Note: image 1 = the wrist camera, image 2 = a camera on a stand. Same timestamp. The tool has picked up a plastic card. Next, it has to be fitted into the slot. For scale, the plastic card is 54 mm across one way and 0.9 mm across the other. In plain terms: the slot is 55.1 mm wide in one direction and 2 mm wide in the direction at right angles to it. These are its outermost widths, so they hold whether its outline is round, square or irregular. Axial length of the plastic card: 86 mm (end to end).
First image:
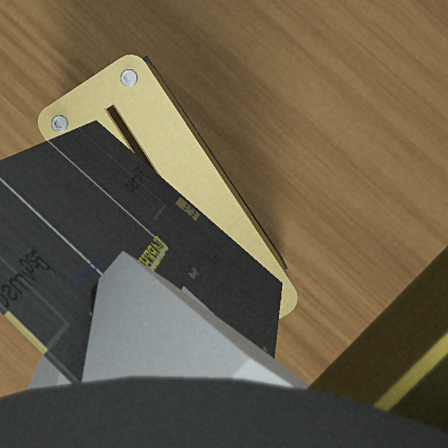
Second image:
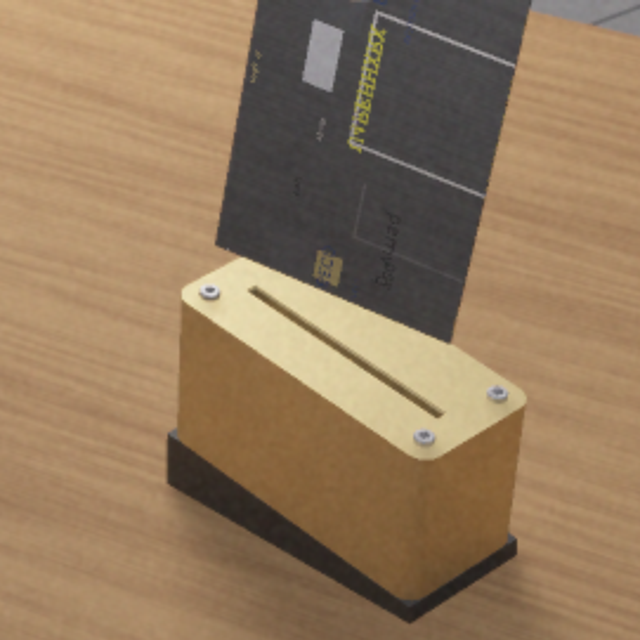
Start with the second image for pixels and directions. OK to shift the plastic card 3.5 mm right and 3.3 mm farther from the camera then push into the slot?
No. Swing the plastic card's back end 6° left and 7° closer to the camera, pivoting on its tip. Twist it 17° clockwise, as seen from its back end. Then make that move, and guide it straight in.
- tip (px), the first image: (184, 199)
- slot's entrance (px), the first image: (169, 199)
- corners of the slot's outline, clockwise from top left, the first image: (106, 110), (113, 105), (235, 294), (228, 298)
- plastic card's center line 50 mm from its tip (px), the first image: (133, 268)
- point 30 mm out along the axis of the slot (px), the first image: (163, 218)
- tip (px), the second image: (331, 294)
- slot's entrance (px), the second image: (344, 350)
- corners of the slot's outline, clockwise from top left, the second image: (249, 291), (256, 287), (442, 412), (435, 416)
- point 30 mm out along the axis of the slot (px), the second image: (353, 230)
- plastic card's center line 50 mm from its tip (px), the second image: (377, 67)
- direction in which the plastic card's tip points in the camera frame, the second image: [-0.18, 0.79, 0.58]
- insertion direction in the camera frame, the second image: [-0.07, 0.73, 0.68]
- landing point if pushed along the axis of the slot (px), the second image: (326, 359)
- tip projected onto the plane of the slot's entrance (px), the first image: (186, 190)

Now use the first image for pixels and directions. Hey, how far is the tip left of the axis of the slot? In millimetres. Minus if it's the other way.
-4.2
